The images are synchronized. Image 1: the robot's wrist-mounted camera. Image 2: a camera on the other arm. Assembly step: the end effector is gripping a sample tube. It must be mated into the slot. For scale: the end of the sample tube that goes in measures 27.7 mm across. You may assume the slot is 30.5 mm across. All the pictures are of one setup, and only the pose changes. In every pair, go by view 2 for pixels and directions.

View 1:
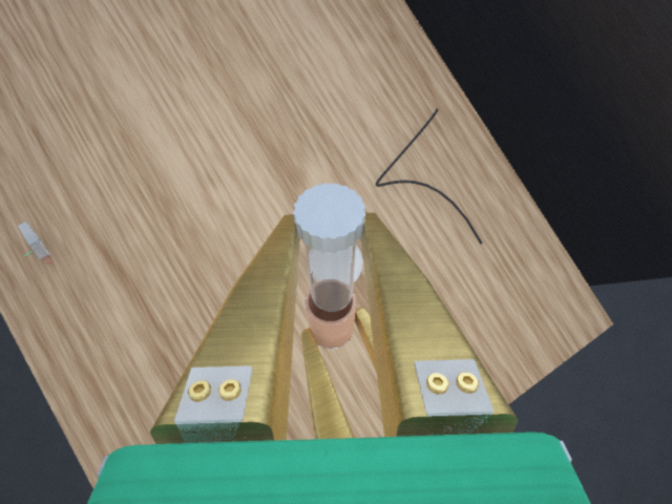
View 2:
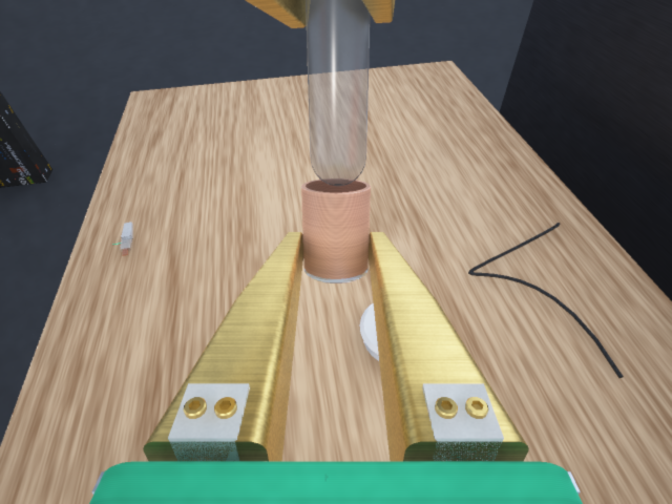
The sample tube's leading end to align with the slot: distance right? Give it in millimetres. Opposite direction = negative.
-1.2
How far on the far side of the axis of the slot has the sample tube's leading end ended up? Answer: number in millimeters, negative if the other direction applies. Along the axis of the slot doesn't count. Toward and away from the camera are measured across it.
0.1
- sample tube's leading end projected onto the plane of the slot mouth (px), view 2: [338, 185]
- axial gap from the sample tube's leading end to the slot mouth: 0.2 mm

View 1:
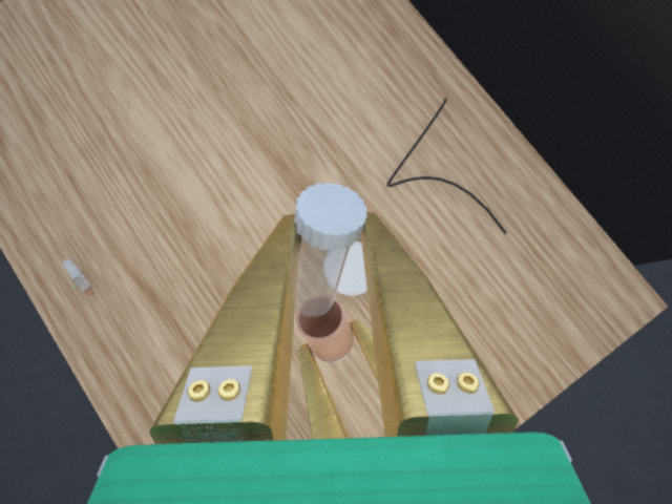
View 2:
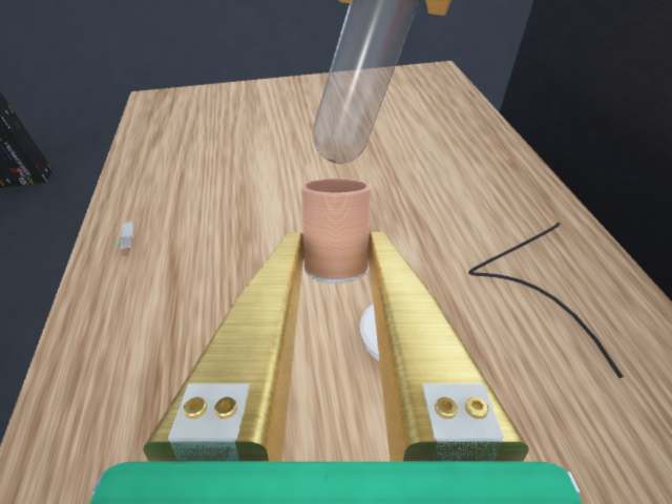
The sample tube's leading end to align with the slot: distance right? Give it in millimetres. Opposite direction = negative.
2.1
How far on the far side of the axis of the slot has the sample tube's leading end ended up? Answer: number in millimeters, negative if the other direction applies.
4.9
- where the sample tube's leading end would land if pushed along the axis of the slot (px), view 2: [331, 183]
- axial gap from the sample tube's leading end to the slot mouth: 11.2 mm
